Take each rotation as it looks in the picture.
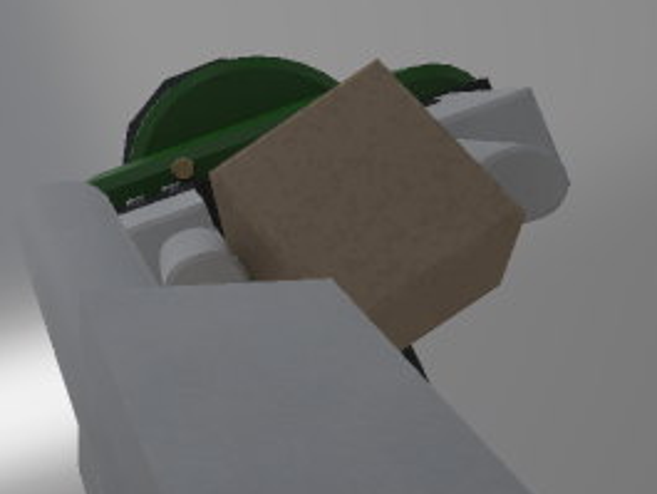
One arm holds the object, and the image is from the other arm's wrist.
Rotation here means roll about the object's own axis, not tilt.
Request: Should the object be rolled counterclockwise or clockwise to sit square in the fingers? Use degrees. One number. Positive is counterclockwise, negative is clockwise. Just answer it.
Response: -16
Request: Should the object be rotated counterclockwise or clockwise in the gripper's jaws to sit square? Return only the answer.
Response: clockwise
